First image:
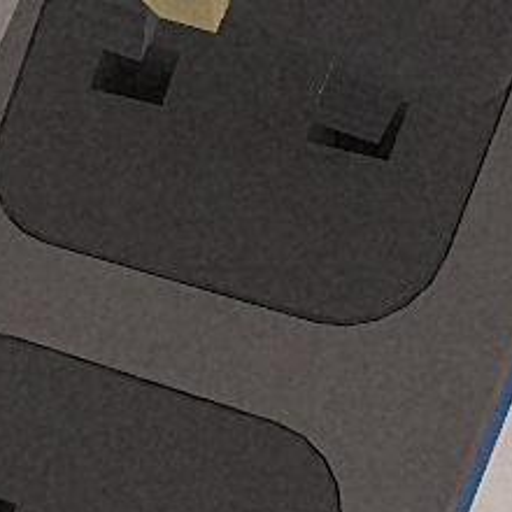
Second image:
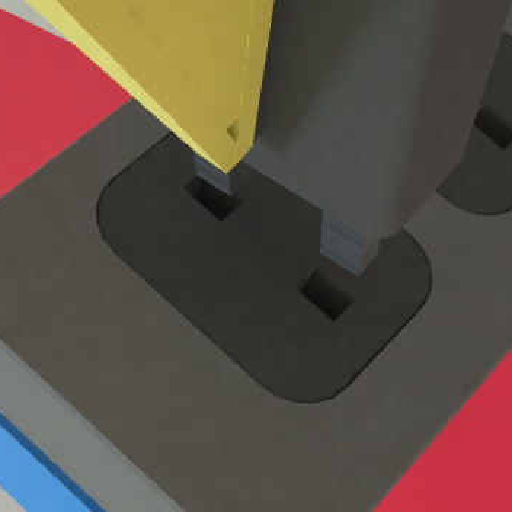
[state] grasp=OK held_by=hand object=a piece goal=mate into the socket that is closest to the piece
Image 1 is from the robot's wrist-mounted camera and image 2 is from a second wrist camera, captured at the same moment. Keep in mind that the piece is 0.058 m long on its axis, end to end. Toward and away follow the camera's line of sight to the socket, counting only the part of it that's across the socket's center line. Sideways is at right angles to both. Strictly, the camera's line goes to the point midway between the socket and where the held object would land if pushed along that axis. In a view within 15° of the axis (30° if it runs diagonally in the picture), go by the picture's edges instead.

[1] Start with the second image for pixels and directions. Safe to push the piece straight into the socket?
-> Not yet. Swing the piece's back end 17 deg to the right and 8 deg away from the viewer, pivoting on its tip. Move the piece 1 mm toward the viewer. Then slide it straight in.
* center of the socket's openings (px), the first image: (242, 95)
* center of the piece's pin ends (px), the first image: (231, 74)
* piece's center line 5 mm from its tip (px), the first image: (240, 39)
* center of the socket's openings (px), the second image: (268, 243)
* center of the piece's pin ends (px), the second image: (283, 215)
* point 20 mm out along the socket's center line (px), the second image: (318, 138)
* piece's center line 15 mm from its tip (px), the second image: (283, 132)
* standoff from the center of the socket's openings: 6 mm
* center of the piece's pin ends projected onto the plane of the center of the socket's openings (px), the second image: (271, 241)
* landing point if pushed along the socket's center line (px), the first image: (240, 101)
